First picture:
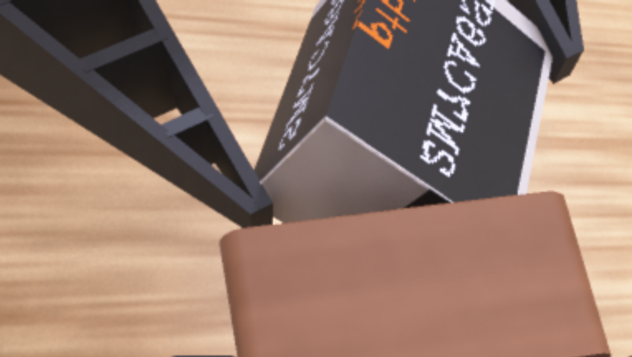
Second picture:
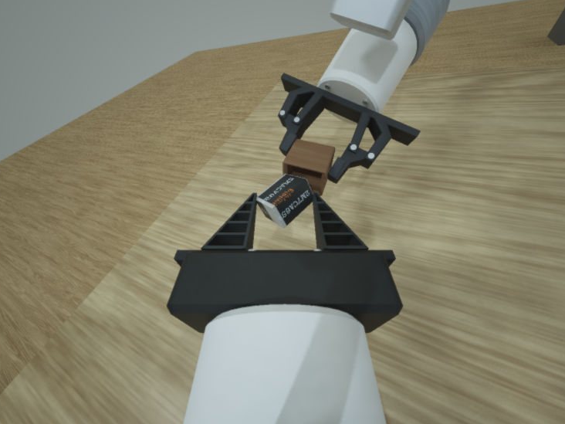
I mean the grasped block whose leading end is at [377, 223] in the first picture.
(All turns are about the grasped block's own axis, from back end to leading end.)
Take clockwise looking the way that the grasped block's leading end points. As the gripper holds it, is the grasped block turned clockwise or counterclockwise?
Counterclockwise

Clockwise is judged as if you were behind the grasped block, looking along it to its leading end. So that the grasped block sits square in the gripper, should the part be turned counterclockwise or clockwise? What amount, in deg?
35 degrees clockwise
